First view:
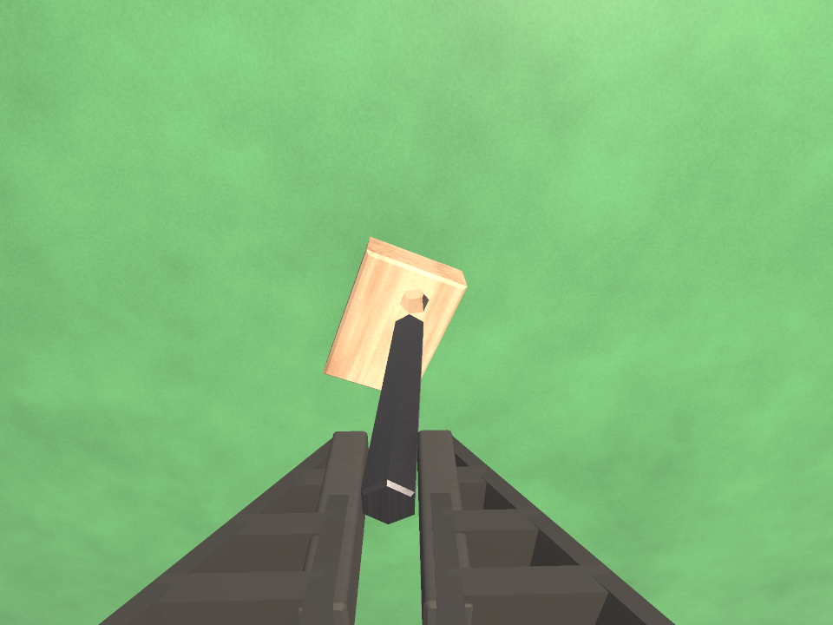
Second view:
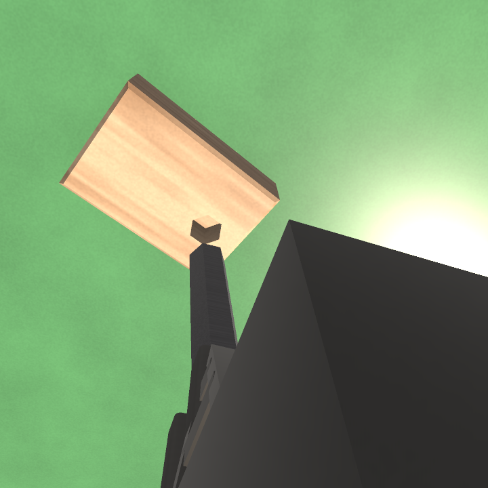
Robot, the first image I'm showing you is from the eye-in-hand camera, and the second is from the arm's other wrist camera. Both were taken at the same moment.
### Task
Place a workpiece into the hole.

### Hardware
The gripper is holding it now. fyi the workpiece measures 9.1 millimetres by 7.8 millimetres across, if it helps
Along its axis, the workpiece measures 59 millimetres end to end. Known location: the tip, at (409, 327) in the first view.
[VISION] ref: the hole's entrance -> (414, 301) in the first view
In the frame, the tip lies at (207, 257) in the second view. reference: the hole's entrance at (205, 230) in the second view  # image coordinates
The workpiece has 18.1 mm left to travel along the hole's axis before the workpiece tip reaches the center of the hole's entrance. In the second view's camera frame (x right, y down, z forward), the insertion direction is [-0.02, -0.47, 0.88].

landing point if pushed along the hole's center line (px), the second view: (210, 225)
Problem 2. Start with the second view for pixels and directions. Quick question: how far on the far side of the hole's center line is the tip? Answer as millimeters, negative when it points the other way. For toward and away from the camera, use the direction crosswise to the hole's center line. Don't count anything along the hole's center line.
-1.5
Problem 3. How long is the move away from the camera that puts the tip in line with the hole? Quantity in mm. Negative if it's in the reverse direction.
+1.5
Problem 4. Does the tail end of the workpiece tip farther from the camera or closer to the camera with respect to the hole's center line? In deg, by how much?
3° closer
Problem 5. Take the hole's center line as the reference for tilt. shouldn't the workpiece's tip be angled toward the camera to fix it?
yes
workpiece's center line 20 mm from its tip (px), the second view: (211, 303)
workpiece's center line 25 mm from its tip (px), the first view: (403, 376)
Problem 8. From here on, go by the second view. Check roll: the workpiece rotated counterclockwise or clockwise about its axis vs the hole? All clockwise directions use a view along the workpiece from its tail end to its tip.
counterclockwise
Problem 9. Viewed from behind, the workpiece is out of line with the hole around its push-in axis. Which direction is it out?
Counterclockwise
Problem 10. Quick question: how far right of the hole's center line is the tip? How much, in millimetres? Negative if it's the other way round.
+1.1
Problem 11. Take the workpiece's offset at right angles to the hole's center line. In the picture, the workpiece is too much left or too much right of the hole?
Too much right
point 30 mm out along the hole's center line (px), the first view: (416, 353)
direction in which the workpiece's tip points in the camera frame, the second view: [-0.11, -0.44, 0.89]
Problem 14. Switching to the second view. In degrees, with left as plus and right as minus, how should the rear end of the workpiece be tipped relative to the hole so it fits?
+5°
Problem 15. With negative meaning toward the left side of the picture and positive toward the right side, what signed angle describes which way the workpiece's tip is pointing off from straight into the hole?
-5°
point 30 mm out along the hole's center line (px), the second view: (199, 289)
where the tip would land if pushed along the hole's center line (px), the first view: (409, 299)
